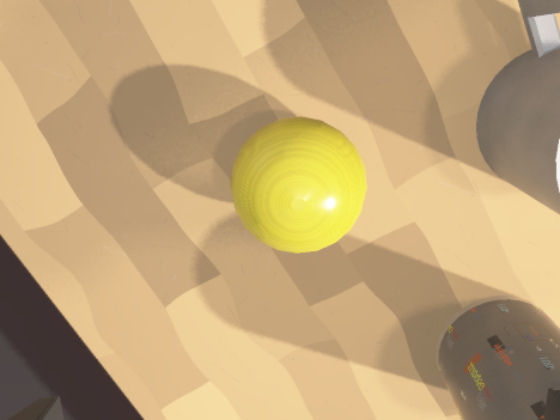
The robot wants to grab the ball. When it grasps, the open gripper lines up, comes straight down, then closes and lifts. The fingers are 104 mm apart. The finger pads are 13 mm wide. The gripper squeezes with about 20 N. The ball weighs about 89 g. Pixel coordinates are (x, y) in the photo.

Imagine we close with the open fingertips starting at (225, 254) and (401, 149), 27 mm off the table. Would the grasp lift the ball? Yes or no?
Yes
